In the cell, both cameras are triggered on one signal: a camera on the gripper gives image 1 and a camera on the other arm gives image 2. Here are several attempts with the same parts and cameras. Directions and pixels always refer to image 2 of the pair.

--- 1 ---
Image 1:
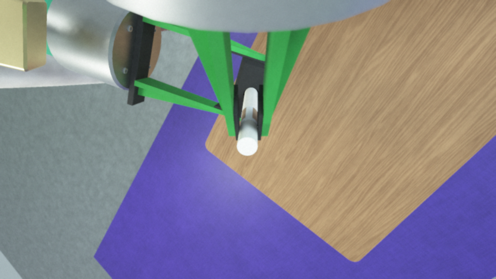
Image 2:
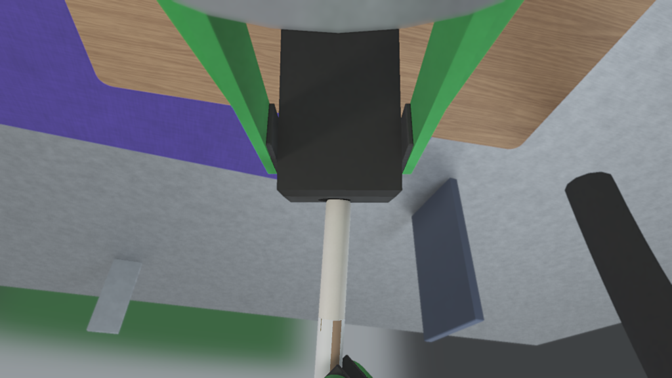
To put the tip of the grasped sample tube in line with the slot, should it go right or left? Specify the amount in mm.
left, 2 mm
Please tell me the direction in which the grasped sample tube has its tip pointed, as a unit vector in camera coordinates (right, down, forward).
[0.06, -0.99, 0.15]
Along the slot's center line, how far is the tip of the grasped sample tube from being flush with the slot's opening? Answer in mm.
0 mm

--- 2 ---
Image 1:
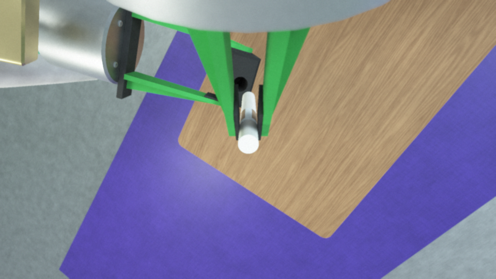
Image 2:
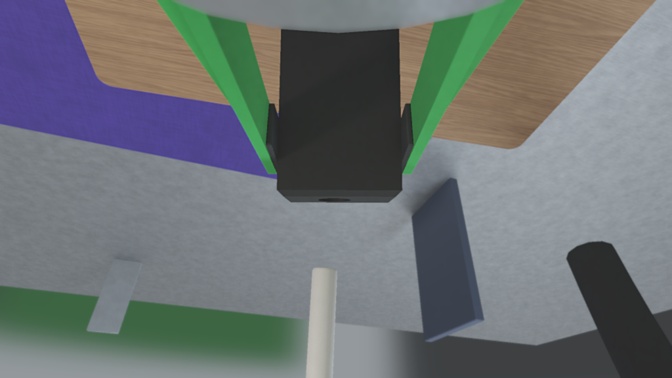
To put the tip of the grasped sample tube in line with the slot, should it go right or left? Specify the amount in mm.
right, 4 mm
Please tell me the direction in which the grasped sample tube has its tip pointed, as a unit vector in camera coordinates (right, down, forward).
[0.04, -0.96, 0.29]
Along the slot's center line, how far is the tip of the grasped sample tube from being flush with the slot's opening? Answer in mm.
27 mm

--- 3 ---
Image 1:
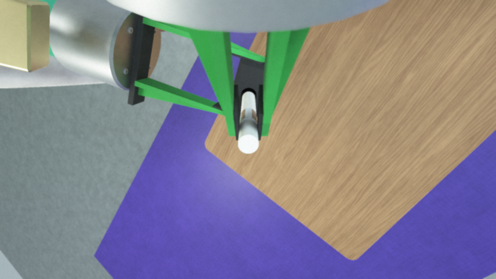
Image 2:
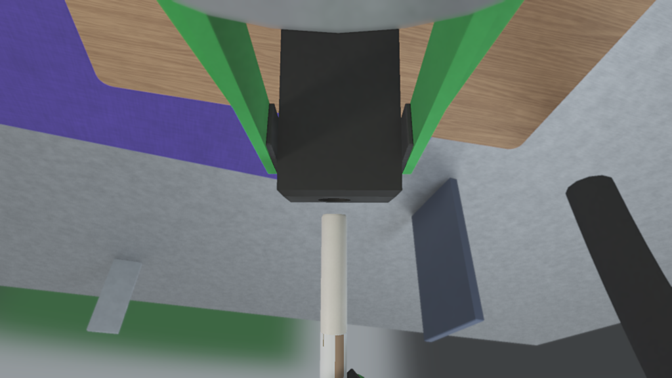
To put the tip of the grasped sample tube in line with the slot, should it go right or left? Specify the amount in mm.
0 mm
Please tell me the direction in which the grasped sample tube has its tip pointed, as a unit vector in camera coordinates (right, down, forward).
[0.00, -0.99, 0.14]
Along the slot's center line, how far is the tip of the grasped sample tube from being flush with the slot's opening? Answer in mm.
6 mm

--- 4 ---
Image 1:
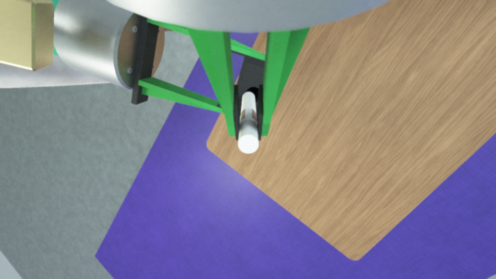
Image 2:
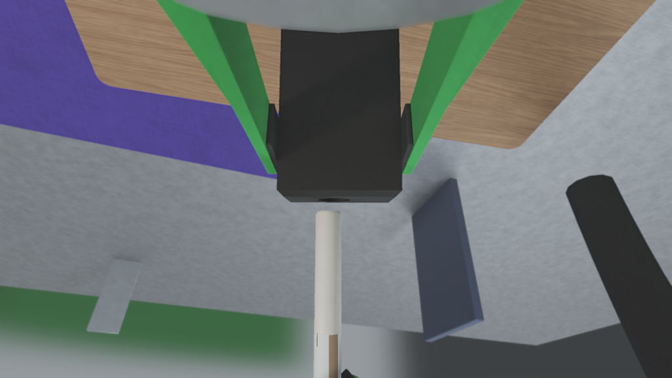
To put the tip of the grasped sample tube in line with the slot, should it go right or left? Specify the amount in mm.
right, 2 mm
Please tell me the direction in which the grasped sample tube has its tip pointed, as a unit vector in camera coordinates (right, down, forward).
[0.00, -0.99, 0.14]
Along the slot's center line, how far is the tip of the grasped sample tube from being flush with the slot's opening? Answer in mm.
5 mm
